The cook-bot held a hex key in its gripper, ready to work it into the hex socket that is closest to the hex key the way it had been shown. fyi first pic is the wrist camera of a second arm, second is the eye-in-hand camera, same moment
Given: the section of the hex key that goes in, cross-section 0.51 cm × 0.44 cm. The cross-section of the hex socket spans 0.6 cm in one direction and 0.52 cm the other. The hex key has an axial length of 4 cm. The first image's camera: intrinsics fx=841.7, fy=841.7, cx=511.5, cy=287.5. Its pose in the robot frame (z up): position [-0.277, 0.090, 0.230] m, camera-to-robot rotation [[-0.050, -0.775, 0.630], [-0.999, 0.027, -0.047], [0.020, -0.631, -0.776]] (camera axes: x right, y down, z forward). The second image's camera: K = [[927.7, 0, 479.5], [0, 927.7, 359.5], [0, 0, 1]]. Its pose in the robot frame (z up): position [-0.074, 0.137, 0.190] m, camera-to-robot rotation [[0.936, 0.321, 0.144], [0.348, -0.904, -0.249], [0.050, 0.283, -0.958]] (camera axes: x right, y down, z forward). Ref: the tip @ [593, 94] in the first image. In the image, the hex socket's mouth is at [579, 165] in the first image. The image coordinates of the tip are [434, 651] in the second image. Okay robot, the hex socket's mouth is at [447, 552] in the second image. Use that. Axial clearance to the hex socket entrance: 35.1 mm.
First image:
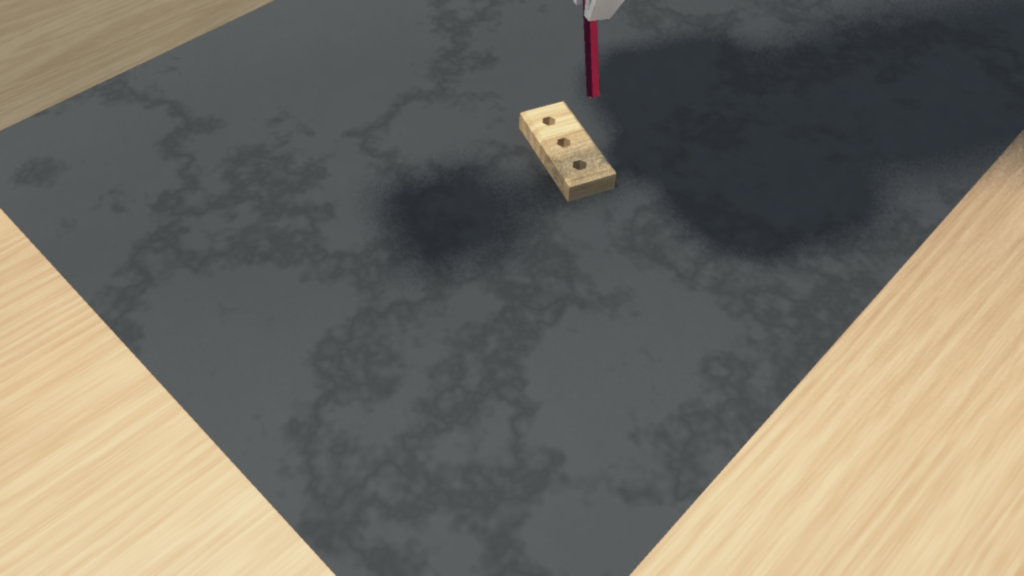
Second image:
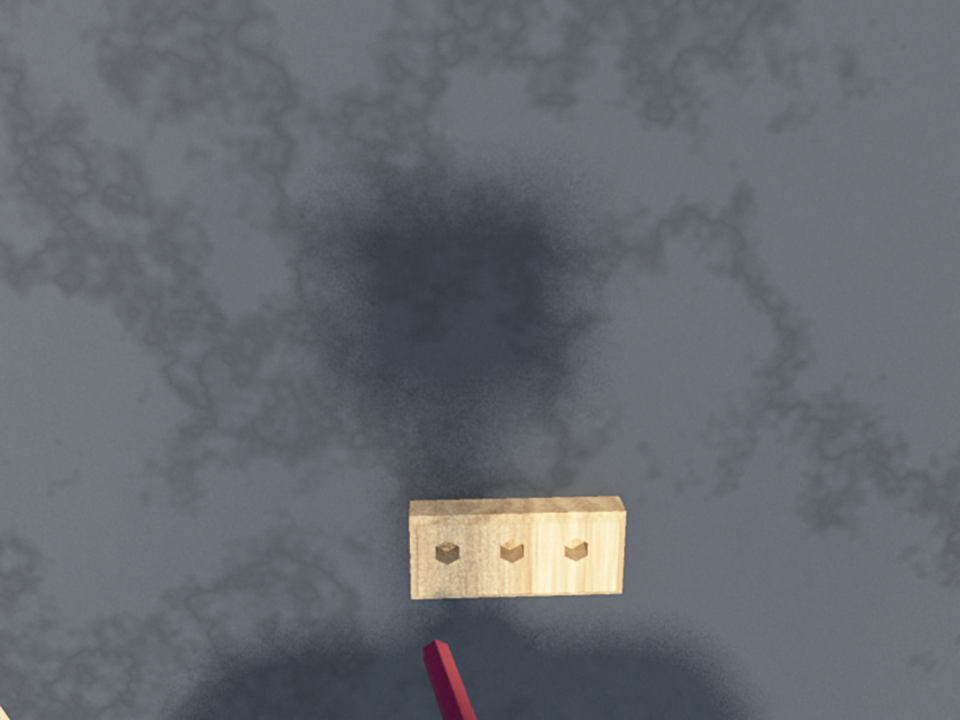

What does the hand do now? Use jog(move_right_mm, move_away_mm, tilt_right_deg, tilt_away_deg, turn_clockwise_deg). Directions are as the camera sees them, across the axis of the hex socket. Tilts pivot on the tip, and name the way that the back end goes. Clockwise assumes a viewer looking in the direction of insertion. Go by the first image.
jog(-2.1, 2.1, 8, -8, 0)
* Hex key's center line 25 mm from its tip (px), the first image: [590, 27]
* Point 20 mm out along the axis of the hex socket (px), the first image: [584, 124]
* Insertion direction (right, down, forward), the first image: [-0.02, 0.63, 0.78]
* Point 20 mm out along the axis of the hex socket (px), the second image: [449, 602]
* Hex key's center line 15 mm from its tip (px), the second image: [452, 699]
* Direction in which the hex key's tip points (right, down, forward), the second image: [-0.23, -0.23, 0.94]
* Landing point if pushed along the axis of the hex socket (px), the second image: [434, 556]
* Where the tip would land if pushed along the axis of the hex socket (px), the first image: [584, 169]
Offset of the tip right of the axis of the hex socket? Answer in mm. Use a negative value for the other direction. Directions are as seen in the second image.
-2.8
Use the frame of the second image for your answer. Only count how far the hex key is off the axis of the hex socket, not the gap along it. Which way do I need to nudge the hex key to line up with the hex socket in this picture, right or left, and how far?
Right, 2.8 mm
